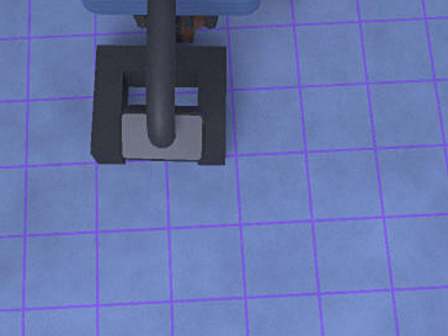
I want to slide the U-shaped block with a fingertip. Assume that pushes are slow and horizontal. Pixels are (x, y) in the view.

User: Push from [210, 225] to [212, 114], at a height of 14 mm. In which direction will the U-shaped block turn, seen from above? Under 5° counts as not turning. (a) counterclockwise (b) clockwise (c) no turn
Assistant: a
